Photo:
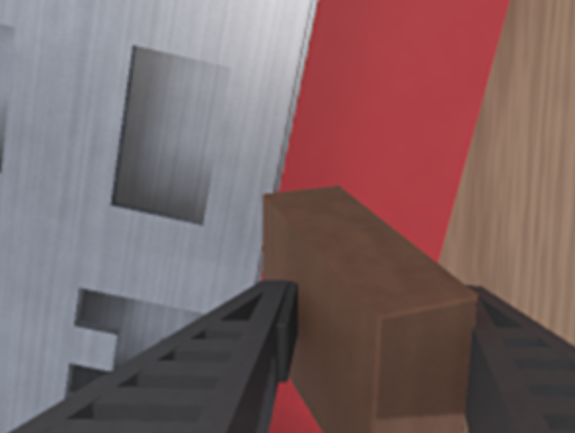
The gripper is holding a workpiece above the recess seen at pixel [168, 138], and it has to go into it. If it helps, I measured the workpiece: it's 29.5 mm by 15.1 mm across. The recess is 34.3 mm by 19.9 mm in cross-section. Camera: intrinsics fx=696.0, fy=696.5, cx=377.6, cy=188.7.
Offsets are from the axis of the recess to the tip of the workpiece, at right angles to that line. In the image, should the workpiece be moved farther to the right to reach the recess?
No
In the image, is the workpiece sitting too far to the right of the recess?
Yes
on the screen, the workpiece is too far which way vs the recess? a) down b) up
a
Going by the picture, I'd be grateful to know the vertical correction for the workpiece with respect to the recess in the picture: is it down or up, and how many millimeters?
Up, 20.8 mm
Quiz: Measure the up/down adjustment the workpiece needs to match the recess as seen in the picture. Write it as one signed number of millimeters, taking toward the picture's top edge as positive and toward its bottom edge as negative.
+20.8 mm
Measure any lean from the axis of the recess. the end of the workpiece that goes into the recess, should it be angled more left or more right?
right
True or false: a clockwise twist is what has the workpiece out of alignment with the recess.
False
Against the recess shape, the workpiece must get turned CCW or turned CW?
CW
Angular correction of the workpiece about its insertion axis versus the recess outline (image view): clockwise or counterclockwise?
clockwise
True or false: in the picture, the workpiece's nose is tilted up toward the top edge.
True
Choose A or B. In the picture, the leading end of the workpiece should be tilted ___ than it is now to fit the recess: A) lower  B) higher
A
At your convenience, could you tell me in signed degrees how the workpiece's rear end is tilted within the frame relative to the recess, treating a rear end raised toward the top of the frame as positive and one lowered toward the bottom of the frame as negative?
-5°
